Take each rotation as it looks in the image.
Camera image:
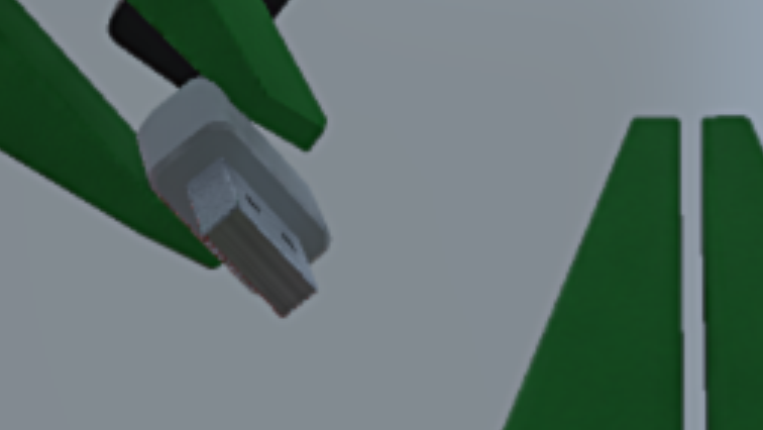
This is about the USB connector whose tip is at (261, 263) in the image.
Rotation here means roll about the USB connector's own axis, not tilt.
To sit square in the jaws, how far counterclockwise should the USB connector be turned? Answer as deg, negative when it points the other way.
+13
